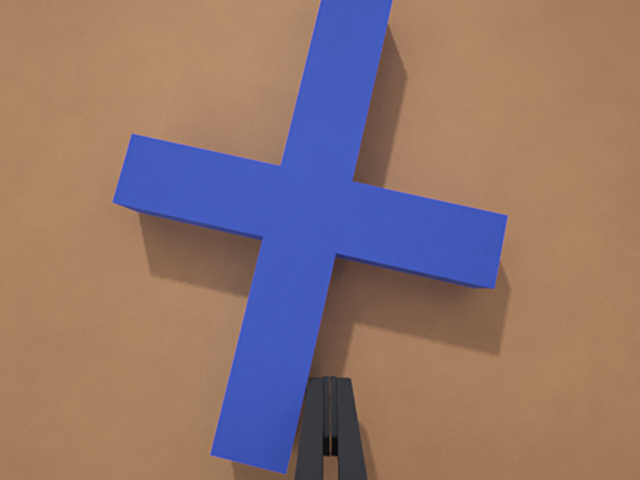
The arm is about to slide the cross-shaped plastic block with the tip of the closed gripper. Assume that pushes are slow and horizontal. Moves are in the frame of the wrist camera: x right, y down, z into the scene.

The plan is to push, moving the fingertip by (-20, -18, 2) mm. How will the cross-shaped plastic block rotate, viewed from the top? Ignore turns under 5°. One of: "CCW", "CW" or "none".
CW

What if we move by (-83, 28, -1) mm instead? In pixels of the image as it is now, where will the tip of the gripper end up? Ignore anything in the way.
(66, 474)
